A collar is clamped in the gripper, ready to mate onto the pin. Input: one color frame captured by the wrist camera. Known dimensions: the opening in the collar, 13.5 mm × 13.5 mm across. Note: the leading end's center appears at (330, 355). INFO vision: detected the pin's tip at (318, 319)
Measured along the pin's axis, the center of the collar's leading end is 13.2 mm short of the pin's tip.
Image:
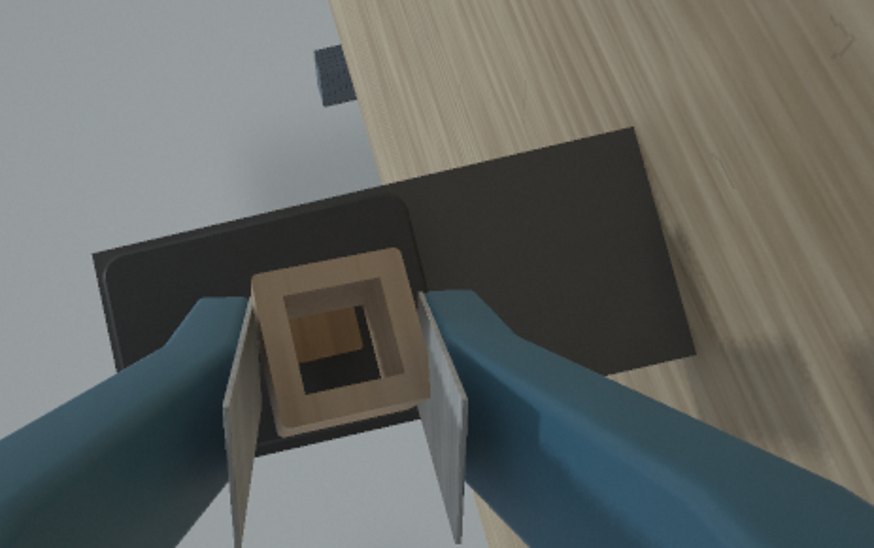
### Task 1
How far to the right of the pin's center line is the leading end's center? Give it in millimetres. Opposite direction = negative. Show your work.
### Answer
Leading end at (330, 355), pin at (318, 319)
Gap along the axis ≈ 13.2 mm
Pushed straight on, it lands at (330, 356)
Its miss has a component of 11.3 px right
Scale that way ≈ 5.86 px/mm
Offset = 11.3 / 5.86 = 1.9 mm
Final answer: +1.9
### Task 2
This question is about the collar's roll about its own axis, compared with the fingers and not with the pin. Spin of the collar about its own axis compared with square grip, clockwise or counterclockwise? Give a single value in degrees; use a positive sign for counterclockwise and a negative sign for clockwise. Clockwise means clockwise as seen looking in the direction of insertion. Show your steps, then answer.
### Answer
Across its leading end, its midline runs from (263, 369) to (396, 341)
Square in the fingers, that would run from (261, 356) to (398, 354)
So it's rolled about 12° counterclockwise
Final answer: +12
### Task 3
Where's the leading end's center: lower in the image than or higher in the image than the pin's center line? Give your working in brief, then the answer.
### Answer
Leading end at (330, 355), pin at (318, 319)
Gap along the axis ≈ 13.2 mm
Pushed straight on, it lands at (330, 356)
Its miss has a component of 37.0 px toward the bottom of the picture
Scale that way ≈ 5.87 px/mm
Offset = 37.0 / 5.87 = 6.3 mm
Final answer: Lower
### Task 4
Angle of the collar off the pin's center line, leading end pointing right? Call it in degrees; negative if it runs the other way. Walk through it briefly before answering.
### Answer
Leading end at (330, 355)
10 mm back along its center line: (339, 342)
If it were straight, that would be at (331, 354)
The difference has a component of 7.6 px right
At about 7.22 px/mm, that's 7.6 / 7.22 = 1.1 mm
Its rear end leans asin(1.1 / 10) = 6° that way, so its leading end points left
Final answer: -6
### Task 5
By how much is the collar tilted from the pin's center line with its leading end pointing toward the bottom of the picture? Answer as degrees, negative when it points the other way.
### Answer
+10
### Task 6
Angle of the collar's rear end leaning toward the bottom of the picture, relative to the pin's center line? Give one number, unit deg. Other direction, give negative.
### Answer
-10
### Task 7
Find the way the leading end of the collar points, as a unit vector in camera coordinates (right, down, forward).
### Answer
[-0.08, 0.25, 0.97]
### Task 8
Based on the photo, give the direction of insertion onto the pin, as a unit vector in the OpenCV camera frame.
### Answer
[0.02, 0.08, 1.00]
